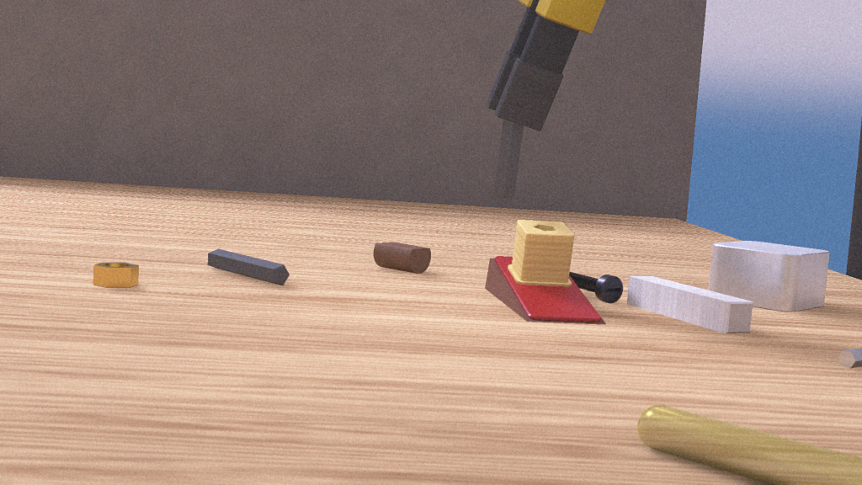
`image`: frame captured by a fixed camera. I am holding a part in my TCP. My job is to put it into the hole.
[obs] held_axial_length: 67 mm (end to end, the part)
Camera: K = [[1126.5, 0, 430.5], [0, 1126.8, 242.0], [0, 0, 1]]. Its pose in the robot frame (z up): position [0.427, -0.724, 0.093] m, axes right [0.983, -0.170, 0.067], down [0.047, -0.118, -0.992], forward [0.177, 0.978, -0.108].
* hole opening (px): (545, 227)
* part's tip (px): (503, 195)
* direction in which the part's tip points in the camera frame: [-0.10, 0.93, 0.36]
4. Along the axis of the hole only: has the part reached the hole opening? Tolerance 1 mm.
no
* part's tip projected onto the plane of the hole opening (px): (502, 207)
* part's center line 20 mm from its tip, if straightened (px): (507, 159)
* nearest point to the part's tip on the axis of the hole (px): (547, 214)
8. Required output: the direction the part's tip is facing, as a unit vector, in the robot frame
[0.00, 0.26, -0.97]
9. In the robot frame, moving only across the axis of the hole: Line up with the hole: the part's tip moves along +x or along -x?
+x
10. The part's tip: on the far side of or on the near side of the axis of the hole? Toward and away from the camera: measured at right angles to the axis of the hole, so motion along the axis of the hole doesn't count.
far side
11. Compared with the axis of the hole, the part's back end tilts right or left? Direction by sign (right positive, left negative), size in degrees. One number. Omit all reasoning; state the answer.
1
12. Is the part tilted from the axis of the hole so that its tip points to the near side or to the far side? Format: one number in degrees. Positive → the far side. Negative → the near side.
4
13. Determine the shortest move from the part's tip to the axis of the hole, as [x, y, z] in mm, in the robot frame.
[15.7, -34.7, -6.7]
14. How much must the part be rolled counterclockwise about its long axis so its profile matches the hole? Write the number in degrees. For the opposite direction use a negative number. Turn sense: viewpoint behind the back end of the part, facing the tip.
-5
